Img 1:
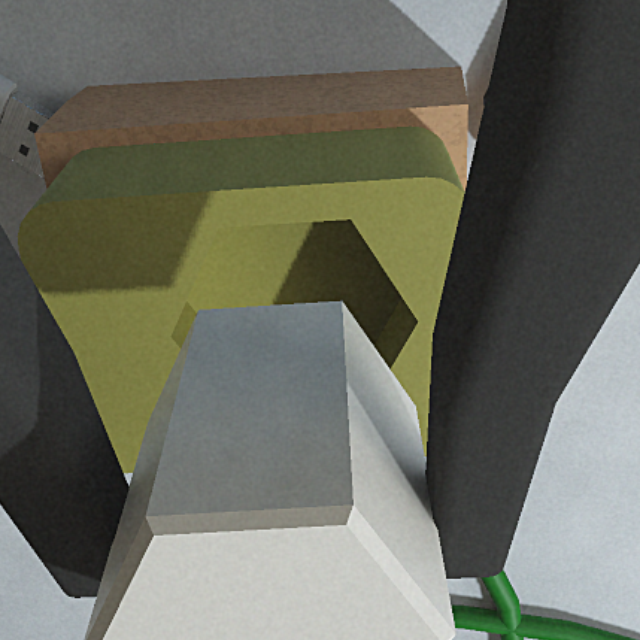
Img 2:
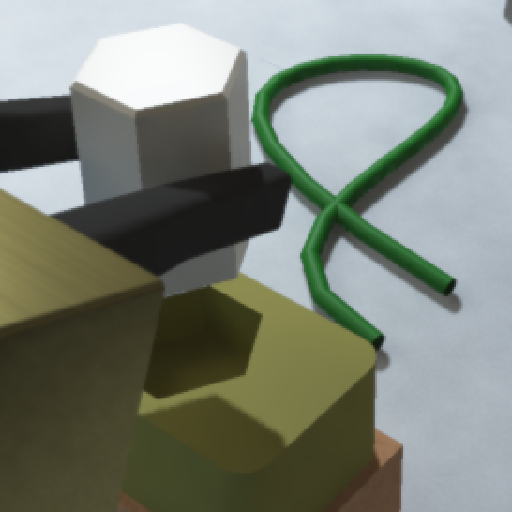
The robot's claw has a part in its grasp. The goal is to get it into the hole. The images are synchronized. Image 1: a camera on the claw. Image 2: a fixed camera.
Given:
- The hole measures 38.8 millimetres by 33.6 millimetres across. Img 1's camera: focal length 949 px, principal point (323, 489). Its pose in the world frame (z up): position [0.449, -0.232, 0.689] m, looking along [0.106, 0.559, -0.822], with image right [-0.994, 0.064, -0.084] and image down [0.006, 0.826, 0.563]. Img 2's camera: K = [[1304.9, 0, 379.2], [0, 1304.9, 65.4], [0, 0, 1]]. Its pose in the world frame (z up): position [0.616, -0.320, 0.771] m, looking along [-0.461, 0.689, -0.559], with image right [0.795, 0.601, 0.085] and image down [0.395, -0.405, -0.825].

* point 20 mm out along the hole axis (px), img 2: (175, 267)
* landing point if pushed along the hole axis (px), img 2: (183, 339)
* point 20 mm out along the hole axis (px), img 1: (290, 390)
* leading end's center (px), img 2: (175, 248)
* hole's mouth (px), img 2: (180, 336)
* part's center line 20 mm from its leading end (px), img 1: (276, 494)
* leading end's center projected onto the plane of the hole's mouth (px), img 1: (287, 328)

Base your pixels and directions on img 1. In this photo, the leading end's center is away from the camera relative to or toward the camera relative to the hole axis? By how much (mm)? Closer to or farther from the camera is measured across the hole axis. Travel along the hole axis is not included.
0 mm
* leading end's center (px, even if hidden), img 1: (281, 409)
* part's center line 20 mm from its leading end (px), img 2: (169, 172)
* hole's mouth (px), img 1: (294, 329)
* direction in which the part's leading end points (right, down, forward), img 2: [-0.01, 0.86, 0.51]

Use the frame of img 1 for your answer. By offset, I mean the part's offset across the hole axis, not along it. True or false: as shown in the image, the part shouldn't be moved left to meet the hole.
True

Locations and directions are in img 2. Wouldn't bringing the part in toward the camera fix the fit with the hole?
No
